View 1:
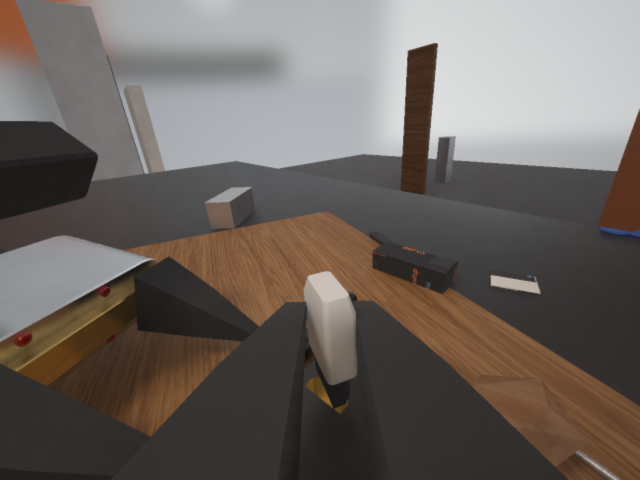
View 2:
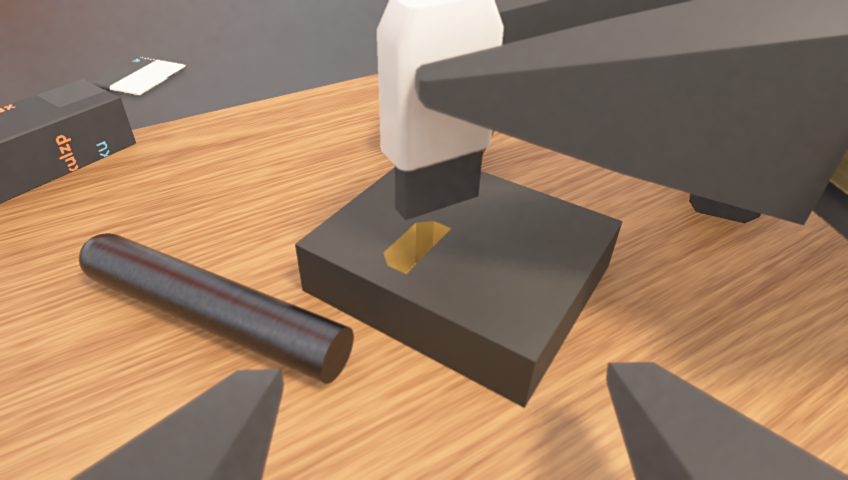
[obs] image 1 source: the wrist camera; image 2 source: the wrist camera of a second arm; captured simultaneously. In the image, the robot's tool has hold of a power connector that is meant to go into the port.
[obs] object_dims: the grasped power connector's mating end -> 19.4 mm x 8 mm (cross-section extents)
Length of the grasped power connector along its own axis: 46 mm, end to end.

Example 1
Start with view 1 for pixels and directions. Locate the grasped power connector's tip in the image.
(333, 383)

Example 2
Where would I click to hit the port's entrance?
(328, 391)

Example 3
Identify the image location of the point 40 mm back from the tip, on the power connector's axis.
(327, 299)

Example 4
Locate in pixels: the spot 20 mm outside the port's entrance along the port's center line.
(325, 356)

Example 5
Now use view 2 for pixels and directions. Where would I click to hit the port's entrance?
(414, 243)

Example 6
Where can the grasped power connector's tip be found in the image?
(434, 199)

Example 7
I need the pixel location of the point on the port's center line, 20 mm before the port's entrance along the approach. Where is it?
(415, 173)

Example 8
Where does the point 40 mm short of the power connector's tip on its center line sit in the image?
(440, 26)

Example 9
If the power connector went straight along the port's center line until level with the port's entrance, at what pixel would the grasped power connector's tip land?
(432, 235)

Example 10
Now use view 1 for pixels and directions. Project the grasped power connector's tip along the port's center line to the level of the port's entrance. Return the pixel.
(334, 402)

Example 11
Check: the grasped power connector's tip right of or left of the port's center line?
Right

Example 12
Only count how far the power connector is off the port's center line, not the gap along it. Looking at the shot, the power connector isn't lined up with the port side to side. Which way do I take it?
Left

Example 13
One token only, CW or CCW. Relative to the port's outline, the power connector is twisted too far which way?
CW

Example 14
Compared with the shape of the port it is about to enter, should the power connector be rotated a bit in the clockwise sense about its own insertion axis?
No

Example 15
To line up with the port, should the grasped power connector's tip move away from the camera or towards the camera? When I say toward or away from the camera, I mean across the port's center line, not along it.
Away

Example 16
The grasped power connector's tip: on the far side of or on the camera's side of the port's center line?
Camera's side

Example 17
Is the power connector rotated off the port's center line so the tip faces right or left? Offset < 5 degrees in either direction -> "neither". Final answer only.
neither
